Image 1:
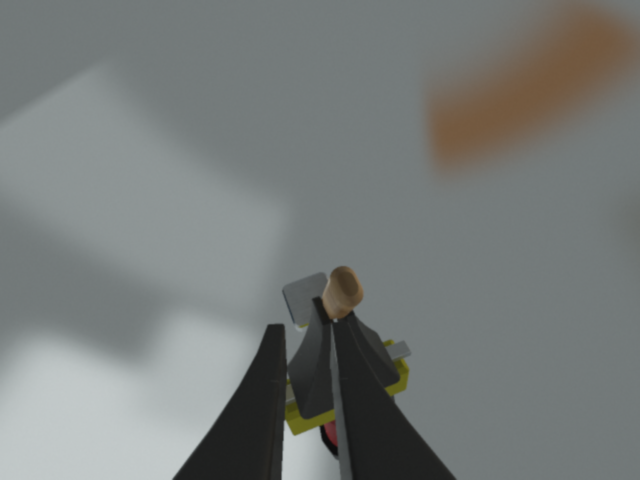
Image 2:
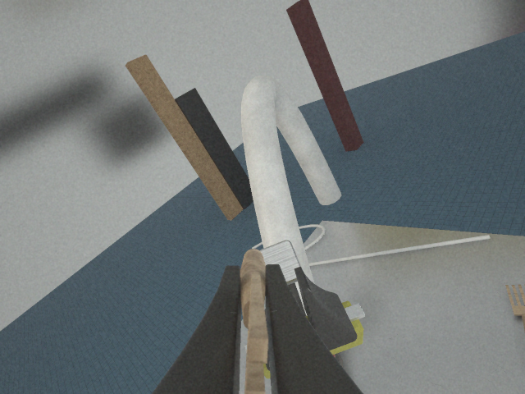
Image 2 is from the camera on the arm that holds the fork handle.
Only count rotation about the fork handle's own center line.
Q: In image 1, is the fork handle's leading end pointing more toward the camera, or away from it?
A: toward
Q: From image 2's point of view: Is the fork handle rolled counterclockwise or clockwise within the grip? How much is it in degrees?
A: 5 degrees clockwise
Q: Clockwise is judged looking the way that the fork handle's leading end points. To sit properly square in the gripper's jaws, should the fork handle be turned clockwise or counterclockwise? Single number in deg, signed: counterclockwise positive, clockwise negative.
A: 5
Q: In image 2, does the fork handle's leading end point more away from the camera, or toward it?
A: away
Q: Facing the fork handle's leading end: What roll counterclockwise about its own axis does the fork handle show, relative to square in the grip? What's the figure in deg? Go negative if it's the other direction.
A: 5
